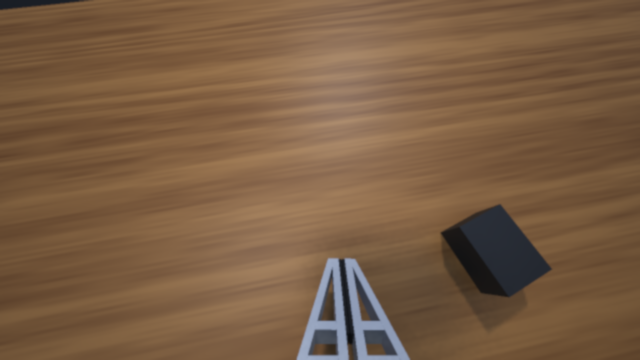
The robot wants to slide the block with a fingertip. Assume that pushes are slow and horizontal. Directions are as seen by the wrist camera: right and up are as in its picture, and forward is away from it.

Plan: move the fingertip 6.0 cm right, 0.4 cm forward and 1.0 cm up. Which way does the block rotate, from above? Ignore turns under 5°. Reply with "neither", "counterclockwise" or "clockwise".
clockwise

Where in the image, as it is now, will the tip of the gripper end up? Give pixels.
(472, 237)

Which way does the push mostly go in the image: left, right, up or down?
right

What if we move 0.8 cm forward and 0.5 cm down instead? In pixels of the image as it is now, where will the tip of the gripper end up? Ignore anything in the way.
(339, 268)

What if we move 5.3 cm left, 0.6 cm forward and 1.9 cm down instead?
(224, 301)
